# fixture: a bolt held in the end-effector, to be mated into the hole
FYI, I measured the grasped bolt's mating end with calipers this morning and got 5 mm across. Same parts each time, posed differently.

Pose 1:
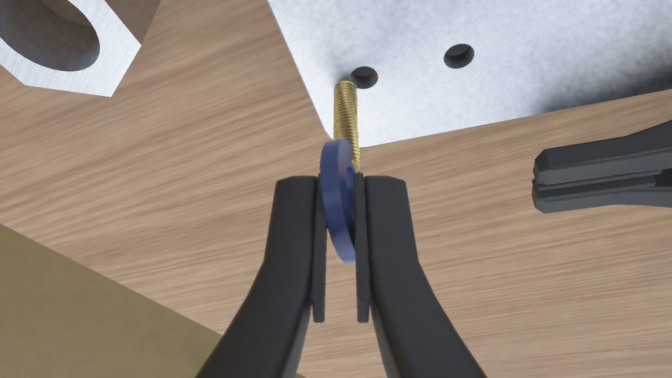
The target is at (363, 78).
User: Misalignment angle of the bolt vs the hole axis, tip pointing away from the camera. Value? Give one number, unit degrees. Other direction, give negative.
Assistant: 0
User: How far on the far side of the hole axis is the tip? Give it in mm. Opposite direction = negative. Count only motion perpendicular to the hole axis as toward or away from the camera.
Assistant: 2.6
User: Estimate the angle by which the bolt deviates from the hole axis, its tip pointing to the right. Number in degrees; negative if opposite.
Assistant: 0

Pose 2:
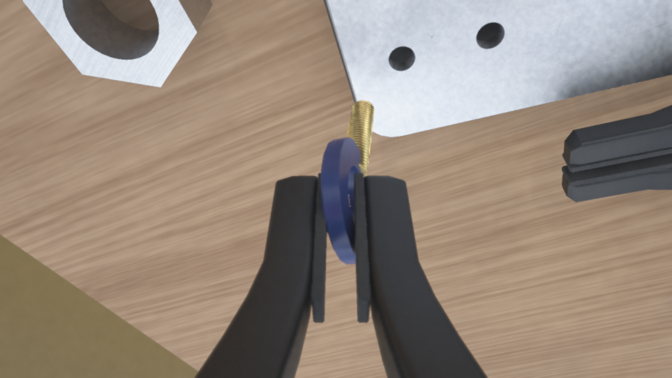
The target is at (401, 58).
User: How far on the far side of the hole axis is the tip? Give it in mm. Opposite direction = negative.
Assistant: 5.4
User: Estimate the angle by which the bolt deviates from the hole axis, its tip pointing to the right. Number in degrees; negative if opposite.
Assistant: 7

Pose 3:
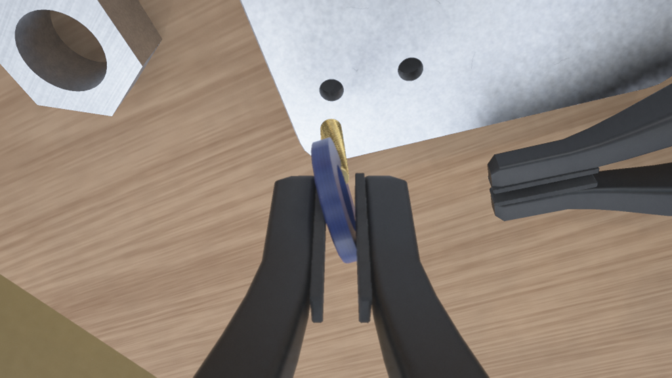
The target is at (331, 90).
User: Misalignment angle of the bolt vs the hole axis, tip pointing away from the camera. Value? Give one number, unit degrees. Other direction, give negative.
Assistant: 8
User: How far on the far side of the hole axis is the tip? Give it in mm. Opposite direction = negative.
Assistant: 3.1
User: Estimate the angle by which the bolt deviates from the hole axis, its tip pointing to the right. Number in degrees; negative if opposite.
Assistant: -3

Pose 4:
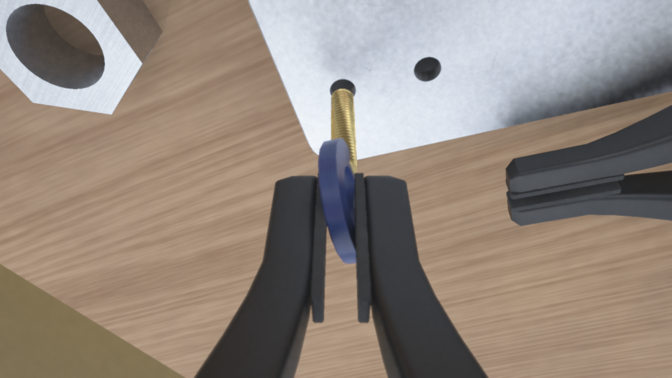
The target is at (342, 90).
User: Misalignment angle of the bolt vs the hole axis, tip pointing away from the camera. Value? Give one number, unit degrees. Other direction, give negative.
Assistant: -5
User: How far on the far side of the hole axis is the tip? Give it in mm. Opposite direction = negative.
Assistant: -1.7
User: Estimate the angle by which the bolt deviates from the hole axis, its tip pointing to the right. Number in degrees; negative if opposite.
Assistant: 0

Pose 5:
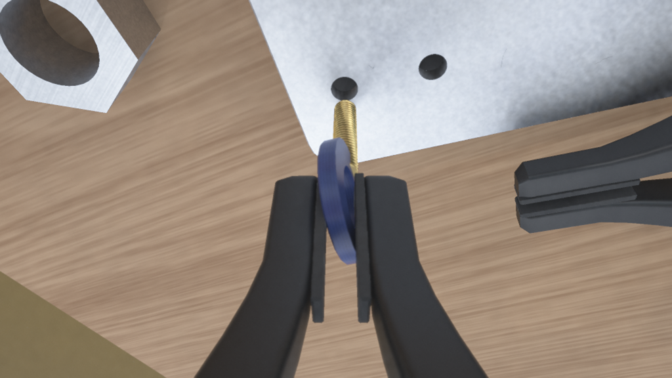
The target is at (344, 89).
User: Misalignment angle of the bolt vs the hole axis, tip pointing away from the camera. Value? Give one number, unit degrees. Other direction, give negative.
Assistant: 0
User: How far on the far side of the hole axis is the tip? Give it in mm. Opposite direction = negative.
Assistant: 3.6
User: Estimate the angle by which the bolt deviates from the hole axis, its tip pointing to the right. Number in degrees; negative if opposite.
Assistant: 0

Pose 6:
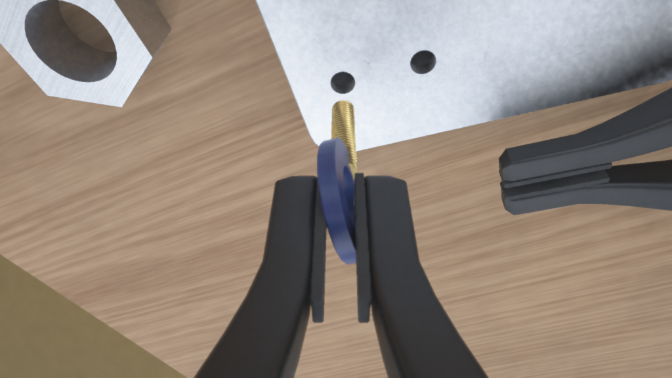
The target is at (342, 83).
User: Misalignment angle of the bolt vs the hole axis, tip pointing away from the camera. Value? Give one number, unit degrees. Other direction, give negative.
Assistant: 0
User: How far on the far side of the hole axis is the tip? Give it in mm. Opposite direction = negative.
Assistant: 0.0
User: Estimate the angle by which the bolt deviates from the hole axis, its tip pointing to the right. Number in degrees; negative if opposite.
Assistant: 0

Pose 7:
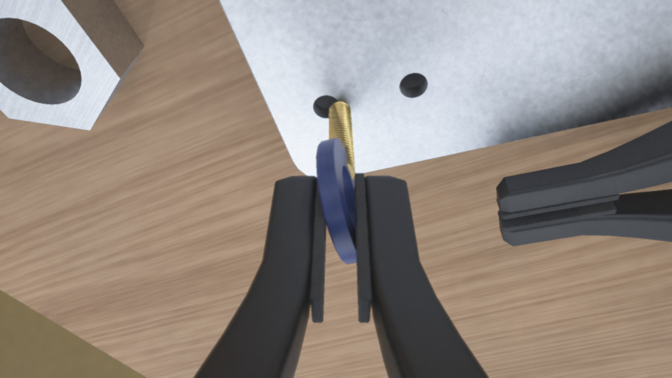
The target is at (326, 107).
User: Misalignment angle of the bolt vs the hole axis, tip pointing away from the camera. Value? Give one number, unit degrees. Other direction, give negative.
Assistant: 1
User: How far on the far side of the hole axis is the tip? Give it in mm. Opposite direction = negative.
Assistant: 0.7
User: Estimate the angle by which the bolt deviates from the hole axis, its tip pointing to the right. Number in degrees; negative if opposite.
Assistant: -1

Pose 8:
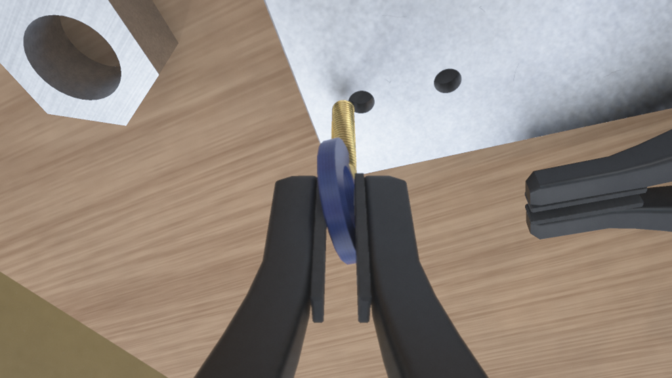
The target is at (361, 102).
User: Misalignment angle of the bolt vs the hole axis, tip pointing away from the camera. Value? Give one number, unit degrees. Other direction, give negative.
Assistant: 0
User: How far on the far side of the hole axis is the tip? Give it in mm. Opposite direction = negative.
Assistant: -0.3
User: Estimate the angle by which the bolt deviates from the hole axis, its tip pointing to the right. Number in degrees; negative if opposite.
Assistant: 0
